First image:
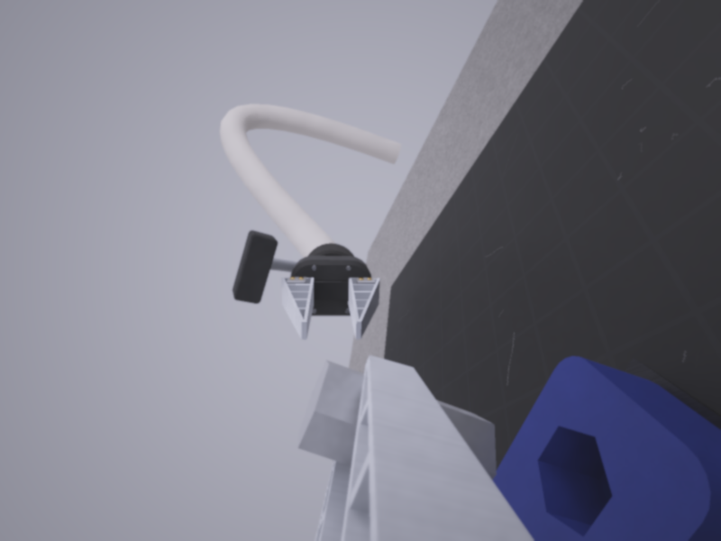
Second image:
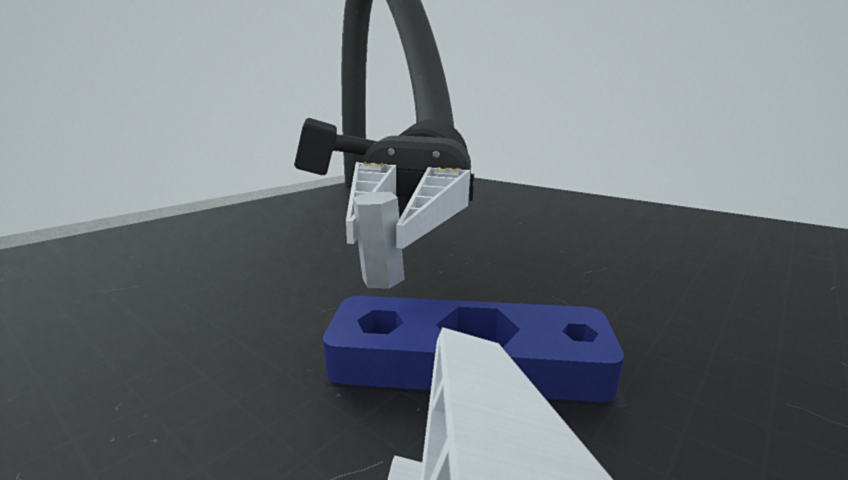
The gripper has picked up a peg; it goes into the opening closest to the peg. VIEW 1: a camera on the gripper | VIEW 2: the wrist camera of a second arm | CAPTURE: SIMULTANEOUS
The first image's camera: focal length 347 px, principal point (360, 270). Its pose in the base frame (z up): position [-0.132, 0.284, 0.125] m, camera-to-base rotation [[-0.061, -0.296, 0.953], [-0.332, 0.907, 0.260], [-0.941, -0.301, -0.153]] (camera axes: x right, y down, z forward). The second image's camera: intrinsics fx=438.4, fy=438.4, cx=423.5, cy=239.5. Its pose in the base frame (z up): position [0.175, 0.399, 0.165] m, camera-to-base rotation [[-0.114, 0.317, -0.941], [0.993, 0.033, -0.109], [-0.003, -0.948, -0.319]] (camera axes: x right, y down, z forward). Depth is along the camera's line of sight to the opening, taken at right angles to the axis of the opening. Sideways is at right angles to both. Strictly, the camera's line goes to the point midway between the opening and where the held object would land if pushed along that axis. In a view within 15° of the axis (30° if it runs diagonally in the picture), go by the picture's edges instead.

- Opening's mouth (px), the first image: (569, 475)
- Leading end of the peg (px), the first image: (472, 456)
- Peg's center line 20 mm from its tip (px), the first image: (409, 434)
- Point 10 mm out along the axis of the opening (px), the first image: (539, 466)
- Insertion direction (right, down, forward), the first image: [0.94, 0.32, 0.08]
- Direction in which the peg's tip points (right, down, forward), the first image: [0.93, 0.36, 0.09]
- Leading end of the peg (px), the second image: (383, 278)
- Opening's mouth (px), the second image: (380, 321)
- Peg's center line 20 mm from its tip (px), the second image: (380, 247)
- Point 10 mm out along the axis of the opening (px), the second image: (379, 307)
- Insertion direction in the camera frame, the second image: [0.01, 0.92, 0.39]
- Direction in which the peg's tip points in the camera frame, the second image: [0.06, 0.92, 0.39]
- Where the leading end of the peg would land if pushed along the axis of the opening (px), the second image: (385, 321)
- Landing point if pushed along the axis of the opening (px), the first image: (564, 484)

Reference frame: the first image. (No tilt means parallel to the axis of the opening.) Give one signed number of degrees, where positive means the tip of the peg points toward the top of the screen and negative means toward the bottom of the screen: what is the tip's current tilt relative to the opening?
-2

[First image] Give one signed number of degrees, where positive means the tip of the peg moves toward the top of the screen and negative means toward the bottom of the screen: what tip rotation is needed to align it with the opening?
2

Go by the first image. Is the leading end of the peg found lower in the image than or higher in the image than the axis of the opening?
Lower

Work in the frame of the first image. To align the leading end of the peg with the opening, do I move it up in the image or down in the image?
Up

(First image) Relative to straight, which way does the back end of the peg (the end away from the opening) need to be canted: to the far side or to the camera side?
Far side

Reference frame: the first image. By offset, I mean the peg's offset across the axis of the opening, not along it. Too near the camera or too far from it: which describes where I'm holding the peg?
Too far from it.

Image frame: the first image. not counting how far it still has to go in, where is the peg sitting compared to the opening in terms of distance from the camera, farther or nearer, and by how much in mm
farther, 2 mm

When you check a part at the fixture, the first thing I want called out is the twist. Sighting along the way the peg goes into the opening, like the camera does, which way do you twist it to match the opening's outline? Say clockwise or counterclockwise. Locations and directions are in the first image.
counterclockwise

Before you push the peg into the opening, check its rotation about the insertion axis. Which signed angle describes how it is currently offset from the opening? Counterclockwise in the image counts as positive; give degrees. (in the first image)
-3°

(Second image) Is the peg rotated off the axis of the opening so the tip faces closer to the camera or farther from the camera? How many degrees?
0 degrees
